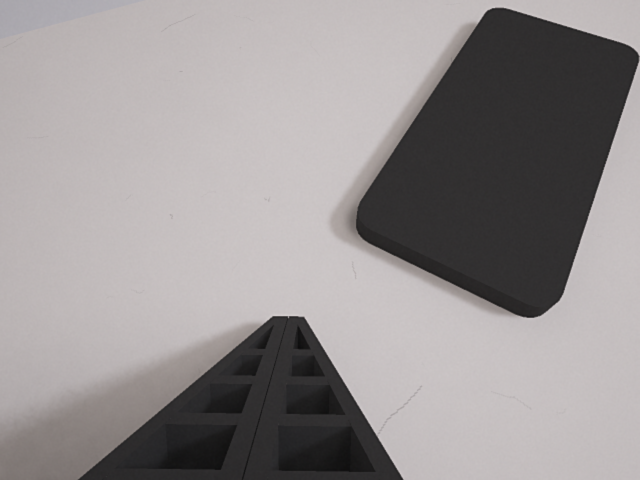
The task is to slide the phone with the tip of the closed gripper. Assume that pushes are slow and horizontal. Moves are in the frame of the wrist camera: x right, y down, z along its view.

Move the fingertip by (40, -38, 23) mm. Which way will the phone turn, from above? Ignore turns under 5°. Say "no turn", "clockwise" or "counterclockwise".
no turn

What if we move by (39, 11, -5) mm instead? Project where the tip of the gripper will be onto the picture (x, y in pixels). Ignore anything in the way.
(427, 375)

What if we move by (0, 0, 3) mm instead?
(289, 331)
